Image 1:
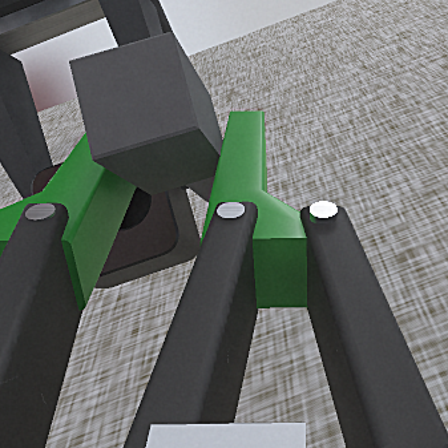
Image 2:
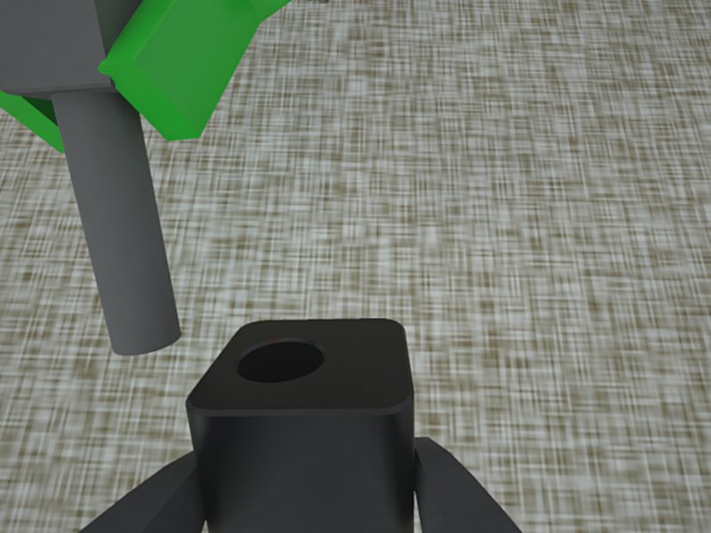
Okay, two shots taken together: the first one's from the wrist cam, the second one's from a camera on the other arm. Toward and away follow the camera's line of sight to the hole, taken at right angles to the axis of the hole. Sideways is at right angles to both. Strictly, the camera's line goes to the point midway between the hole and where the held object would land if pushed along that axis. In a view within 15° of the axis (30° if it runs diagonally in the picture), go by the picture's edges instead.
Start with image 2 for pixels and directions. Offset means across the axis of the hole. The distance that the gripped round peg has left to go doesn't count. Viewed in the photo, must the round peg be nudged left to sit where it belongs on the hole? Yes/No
No
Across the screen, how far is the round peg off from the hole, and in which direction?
23.8 mm to the left
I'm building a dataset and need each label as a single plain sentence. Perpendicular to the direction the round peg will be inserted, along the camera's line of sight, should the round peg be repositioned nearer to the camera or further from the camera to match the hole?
It should be repositioned nearer to the camera.
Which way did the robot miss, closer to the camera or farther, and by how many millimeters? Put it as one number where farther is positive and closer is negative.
+15.8 mm
